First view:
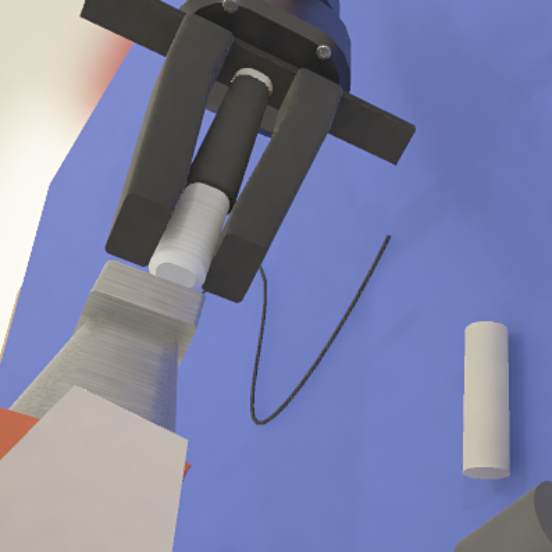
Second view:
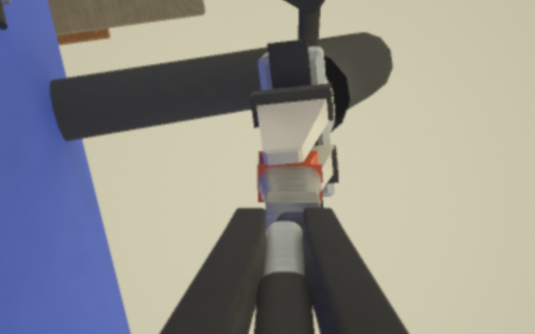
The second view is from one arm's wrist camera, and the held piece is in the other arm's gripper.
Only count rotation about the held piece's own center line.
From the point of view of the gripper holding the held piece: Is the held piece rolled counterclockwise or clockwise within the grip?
counterclockwise

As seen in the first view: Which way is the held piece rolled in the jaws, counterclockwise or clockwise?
counterclockwise

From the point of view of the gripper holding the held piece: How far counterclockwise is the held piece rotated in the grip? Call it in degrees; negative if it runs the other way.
6.8
